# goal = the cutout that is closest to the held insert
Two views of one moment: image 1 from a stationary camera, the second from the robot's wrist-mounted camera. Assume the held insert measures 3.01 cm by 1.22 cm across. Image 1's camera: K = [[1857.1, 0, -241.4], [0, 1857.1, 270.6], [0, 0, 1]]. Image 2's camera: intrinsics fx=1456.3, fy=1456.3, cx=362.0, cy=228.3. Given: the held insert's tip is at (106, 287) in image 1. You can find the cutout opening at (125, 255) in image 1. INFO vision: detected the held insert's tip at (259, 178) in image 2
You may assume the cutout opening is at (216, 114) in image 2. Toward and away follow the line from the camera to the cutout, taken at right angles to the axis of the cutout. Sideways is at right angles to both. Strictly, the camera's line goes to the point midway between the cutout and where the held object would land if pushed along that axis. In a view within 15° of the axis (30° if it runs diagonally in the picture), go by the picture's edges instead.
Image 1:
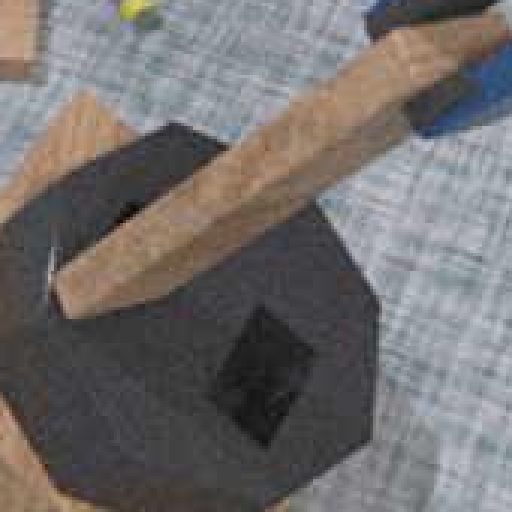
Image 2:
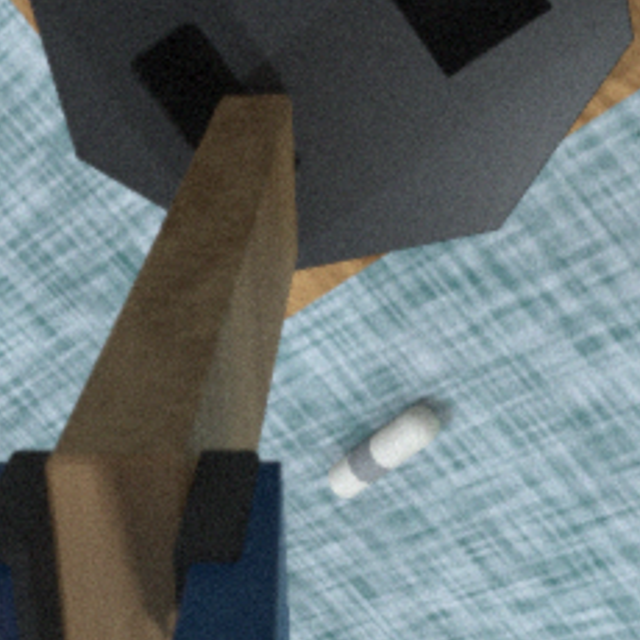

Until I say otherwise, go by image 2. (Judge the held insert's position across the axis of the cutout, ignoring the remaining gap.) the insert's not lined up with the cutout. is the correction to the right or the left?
to the left
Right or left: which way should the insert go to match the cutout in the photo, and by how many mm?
Left, 10.9 mm
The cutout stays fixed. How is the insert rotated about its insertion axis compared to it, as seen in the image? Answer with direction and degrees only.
clockwise 34 degrees
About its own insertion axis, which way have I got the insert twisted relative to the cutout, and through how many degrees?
Clockwise, through 34 degrees.
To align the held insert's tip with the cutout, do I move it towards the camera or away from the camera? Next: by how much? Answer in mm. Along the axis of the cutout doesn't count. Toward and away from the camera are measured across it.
Towards, 7.5 mm
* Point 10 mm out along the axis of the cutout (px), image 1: (147, 240)
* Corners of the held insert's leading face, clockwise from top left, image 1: (52, 278), (143, 256), (159, 295), (68, 318)
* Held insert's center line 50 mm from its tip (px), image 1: (222, 208)
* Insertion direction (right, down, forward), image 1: [-0.37, 0.36, 0.86]
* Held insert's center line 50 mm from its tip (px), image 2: (226, 284)
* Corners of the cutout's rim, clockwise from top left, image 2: (129, 63), (191, 18), (301, 164), (239, 206)
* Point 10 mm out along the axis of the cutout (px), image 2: (209, 130)
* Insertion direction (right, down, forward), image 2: [0.02, -0.33, 0.94]
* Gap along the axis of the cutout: 2.1 mm
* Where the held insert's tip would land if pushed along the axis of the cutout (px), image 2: (260, 175)
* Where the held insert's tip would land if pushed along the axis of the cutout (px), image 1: (102, 290)
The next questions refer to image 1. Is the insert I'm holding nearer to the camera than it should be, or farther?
It's nearer than it should be.
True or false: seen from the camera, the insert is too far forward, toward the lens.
True
